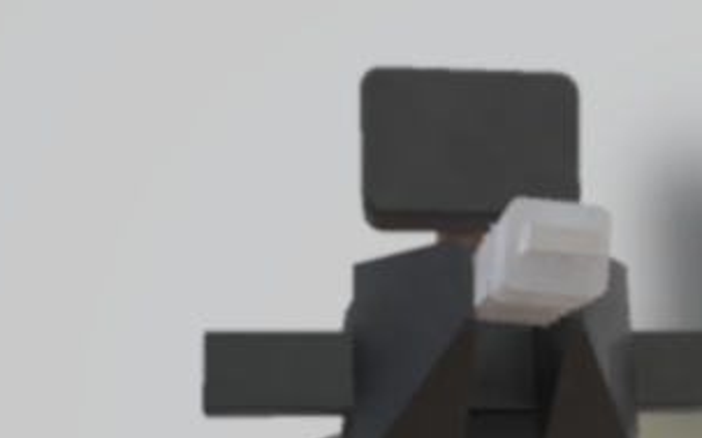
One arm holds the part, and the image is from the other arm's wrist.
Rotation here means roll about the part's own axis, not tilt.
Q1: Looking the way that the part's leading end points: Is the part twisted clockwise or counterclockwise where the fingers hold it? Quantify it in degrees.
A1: 5° counterclockwise

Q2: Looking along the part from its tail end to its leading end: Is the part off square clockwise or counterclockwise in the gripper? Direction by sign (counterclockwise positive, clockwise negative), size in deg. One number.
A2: +5

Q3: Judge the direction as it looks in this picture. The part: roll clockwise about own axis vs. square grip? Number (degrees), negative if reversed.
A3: +5

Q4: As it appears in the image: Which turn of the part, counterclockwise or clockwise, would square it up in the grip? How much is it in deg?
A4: 5° counterclockwise
